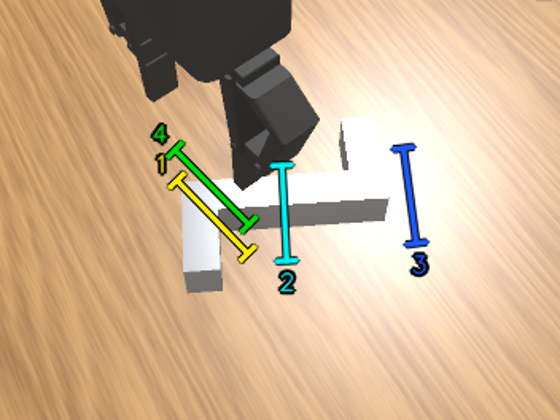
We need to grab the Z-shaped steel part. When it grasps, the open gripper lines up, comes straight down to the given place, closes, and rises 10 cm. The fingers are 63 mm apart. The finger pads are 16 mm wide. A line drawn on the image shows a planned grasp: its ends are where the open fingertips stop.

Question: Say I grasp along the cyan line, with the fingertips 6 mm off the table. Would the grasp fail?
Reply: No.
